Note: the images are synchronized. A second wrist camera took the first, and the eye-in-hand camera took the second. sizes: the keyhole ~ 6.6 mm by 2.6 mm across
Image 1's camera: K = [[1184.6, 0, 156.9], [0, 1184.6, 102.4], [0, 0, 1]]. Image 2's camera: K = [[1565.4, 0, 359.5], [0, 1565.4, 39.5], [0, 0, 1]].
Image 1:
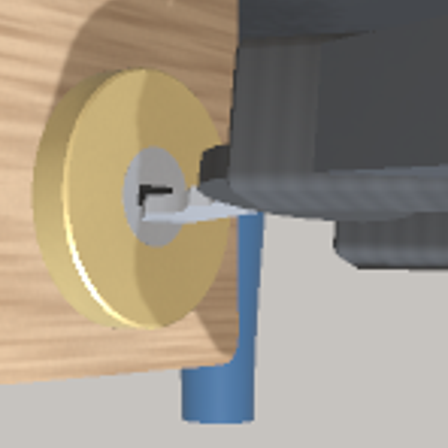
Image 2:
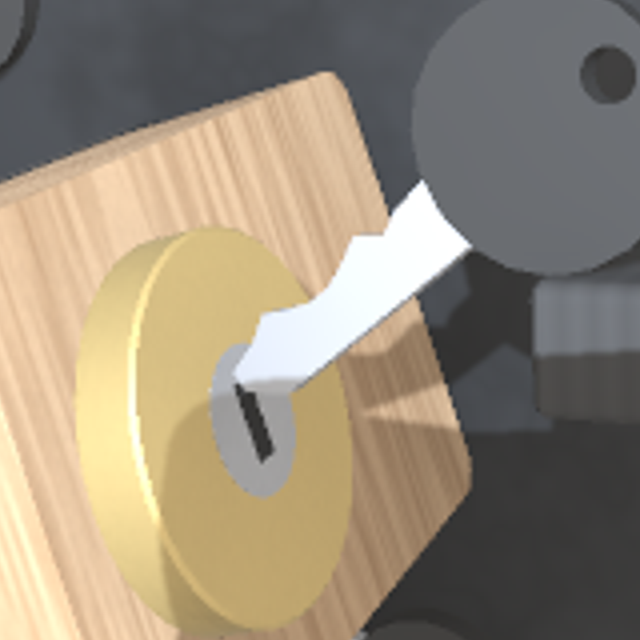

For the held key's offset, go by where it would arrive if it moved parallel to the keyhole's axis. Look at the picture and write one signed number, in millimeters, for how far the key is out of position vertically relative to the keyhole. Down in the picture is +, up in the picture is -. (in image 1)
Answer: +1.8 mm
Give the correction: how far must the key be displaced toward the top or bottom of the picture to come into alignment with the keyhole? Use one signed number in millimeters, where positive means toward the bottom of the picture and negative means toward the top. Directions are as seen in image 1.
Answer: -1.8 mm
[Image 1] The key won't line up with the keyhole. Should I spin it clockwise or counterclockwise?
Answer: Spin it 9° counterclockwise.
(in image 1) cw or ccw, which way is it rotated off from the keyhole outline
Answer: cw
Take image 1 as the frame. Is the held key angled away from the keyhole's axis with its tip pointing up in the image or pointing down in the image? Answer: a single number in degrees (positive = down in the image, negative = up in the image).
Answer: +4
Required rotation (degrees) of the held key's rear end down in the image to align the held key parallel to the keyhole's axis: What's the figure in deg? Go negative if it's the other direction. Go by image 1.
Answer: +4
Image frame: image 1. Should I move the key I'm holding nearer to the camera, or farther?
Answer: I should move it farther.
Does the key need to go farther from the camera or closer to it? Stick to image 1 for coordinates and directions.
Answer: Farther from the camera, by 3.9 mm.
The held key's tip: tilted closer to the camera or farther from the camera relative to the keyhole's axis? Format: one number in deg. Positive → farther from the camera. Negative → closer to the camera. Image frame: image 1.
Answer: +22
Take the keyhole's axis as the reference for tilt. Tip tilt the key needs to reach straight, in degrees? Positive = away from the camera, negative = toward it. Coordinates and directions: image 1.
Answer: -22°
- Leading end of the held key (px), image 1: (147, 212)
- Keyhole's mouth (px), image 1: (155, 196)
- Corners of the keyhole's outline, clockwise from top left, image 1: (138, 184), (173, 187), (172, 208), (138, 206)
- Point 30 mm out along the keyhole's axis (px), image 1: (377, 186)
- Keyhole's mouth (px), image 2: (254, 419)
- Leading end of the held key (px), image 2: (246, 379)
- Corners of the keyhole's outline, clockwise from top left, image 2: (233, 385), (248, 374), (274, 451), (259, 464)
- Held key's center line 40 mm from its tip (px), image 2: (636, 57)
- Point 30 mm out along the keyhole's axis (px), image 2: (606, 345)
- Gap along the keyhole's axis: 1.9 mm
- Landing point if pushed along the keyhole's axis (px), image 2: (226, 383)
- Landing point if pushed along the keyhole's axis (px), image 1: (135, 212)
